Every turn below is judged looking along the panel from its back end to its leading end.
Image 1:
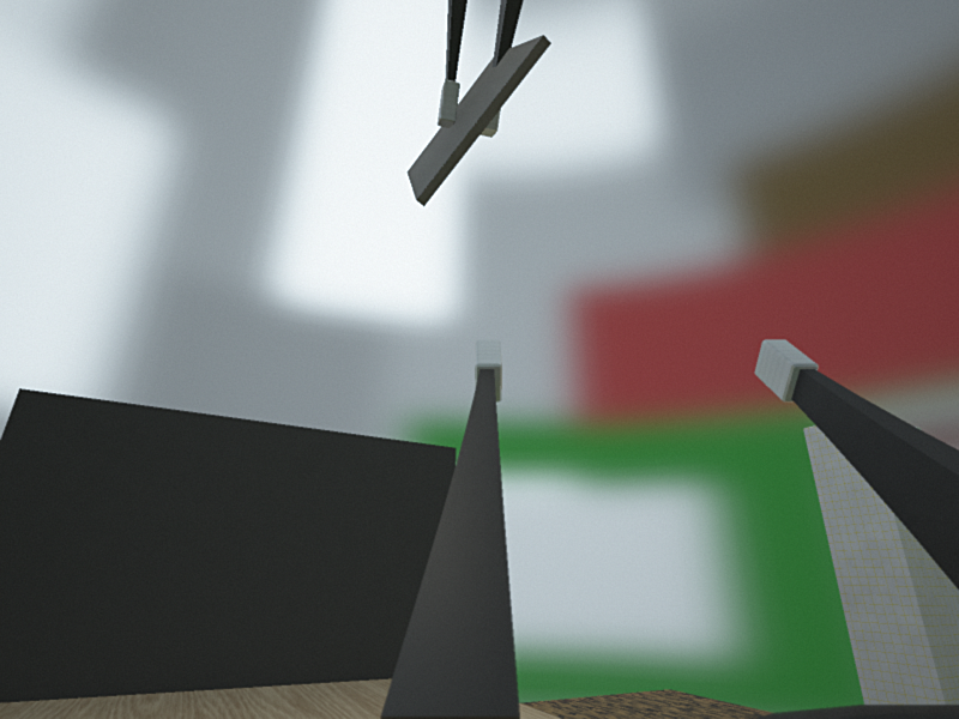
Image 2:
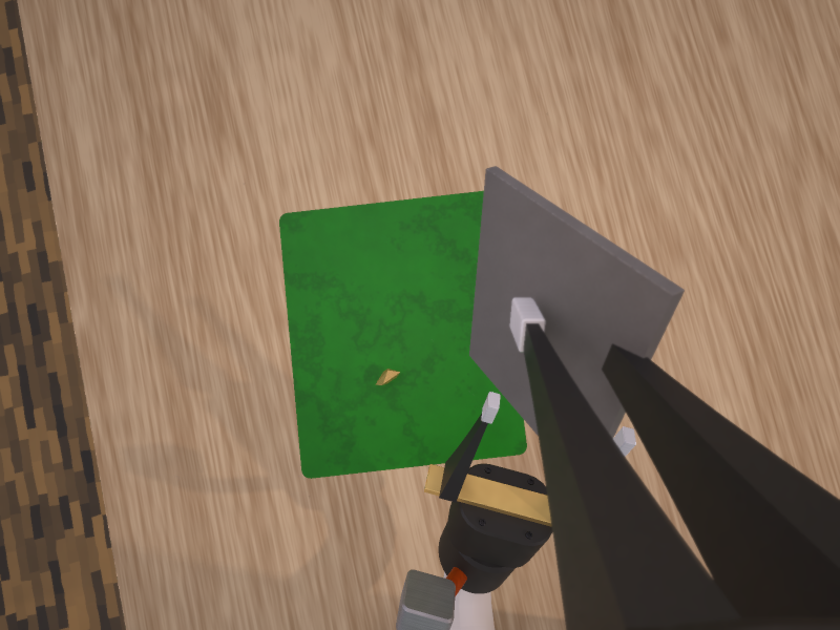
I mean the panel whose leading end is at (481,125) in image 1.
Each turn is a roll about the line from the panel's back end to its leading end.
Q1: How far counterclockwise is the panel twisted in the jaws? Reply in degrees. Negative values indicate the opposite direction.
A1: 29

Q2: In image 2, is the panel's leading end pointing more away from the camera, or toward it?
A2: Away

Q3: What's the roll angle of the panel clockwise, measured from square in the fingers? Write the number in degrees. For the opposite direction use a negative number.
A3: -29
